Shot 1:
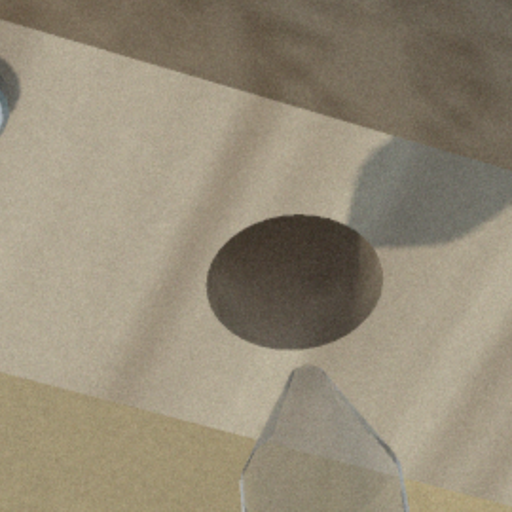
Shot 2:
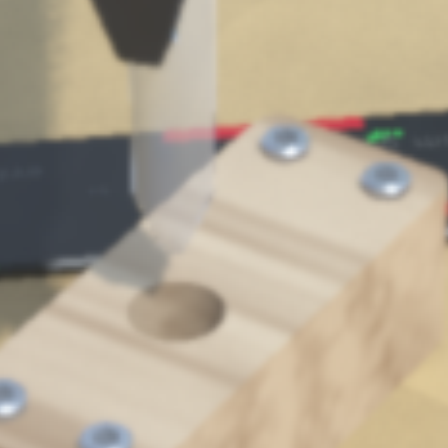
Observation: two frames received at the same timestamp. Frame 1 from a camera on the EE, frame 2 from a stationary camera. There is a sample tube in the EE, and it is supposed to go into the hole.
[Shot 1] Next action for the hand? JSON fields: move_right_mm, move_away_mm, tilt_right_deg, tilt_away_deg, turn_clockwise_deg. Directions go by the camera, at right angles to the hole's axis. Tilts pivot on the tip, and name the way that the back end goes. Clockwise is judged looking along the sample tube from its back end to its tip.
{"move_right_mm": 0.0, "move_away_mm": 0.1, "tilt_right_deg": 0, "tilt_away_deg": 0, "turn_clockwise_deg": 0}
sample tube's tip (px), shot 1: (307, 379)
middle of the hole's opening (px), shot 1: (294, 283)
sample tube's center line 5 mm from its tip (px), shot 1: (316, 447)
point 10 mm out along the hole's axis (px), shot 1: (311, 409)
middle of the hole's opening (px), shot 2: (176, 311)
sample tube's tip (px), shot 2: (174, 249)
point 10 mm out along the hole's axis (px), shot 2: (175, 232)
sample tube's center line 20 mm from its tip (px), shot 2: (172, 85)
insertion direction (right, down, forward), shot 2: [-0.02, 0.82, 0.57]
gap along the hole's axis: 8 mm
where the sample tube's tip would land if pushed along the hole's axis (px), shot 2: (175, 311)
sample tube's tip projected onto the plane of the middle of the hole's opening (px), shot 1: (294, 282)
